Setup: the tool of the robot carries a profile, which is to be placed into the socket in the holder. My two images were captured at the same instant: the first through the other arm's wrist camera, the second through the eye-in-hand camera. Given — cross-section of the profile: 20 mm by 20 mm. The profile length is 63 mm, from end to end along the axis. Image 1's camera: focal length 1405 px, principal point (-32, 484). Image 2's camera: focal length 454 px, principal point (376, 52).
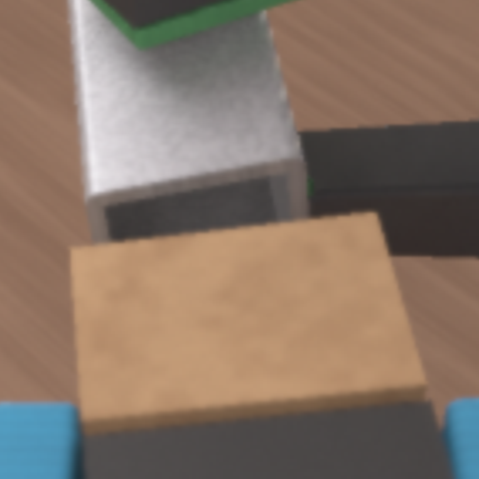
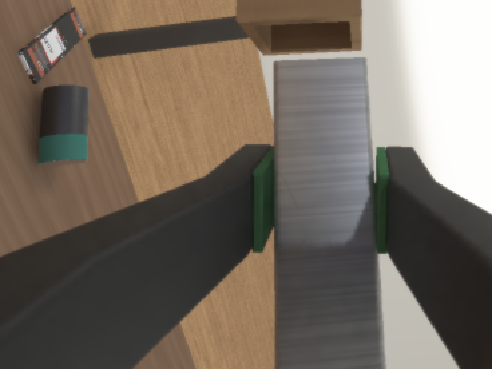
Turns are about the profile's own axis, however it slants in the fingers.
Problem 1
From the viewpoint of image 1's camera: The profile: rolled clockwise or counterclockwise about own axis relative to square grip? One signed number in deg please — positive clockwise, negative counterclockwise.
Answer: -4
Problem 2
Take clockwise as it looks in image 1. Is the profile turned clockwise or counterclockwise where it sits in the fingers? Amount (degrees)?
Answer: Counterclockwise, 4°
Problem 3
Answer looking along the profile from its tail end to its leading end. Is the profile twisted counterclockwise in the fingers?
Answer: No
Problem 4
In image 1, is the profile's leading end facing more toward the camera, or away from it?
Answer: Toward
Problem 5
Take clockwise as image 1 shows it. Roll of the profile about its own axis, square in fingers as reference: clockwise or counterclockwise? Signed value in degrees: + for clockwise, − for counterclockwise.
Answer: -4
